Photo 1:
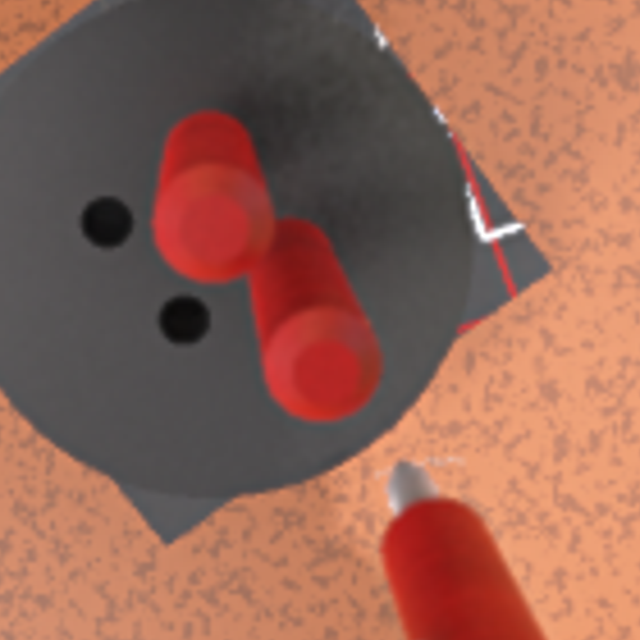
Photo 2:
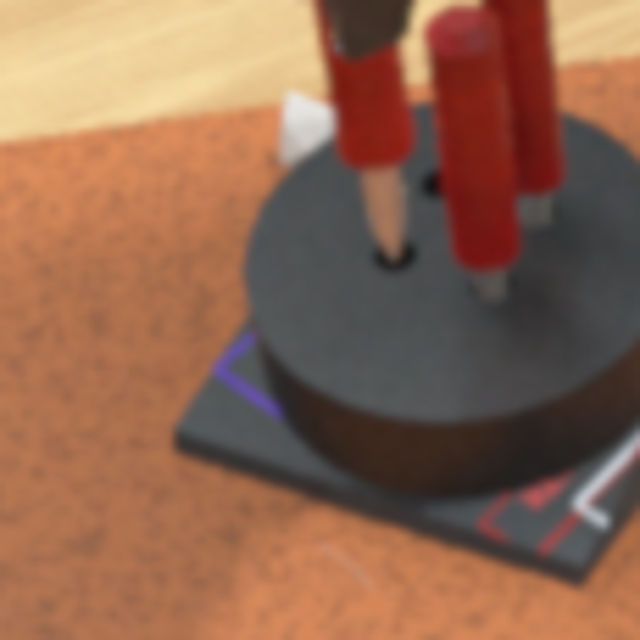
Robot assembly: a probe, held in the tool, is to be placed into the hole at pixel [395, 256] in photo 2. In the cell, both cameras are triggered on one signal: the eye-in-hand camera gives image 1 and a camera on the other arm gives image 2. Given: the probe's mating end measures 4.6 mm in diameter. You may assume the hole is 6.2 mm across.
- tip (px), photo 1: (399, 461)
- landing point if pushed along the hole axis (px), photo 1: (368, 385)
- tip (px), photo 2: (394, 258)
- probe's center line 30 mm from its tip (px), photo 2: (366, 83)
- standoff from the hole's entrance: 24.5 mm
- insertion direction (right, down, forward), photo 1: [0.00, -0.19, 0.98]
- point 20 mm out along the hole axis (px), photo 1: (182, 371)
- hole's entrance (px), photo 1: (184, 320)
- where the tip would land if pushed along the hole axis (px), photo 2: (414, 383)
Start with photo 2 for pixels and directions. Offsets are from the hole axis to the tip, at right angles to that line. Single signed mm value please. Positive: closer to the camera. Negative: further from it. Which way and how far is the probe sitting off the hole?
23.1
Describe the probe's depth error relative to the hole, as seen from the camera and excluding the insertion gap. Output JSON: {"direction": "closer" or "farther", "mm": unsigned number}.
{"direction": "closer", "mm": 23.1}
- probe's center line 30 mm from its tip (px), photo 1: (458, 603)
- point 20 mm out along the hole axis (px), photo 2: (379, 153)
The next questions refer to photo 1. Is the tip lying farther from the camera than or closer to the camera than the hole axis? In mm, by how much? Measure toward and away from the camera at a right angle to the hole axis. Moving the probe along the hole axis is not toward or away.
farther, 12.4 mm
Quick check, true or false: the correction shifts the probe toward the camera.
True
